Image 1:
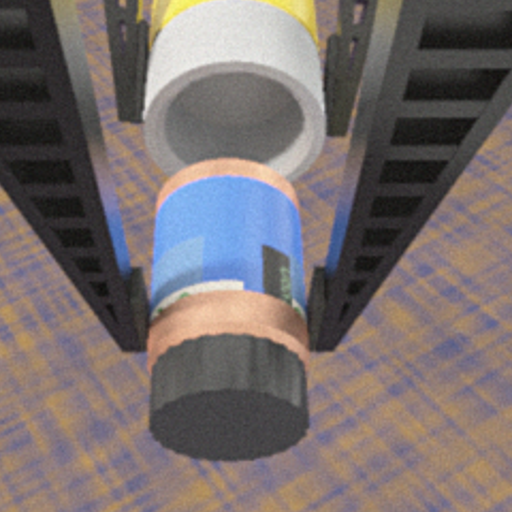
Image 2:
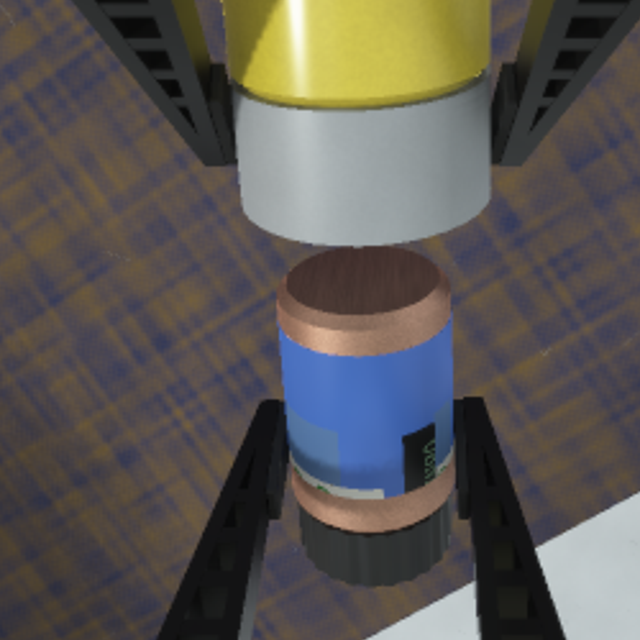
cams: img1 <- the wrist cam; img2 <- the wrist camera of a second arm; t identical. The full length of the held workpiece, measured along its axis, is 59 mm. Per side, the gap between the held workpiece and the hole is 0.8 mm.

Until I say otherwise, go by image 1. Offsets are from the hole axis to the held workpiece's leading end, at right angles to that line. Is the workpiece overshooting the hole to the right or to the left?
left
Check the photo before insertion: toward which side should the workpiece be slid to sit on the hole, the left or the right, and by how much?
The right, 1.7 mm
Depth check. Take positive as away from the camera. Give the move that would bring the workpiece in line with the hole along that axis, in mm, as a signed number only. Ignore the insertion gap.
-3.4
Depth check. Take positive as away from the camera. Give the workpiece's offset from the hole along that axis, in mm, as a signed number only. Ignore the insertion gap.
+3.4
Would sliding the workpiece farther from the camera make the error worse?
Yes
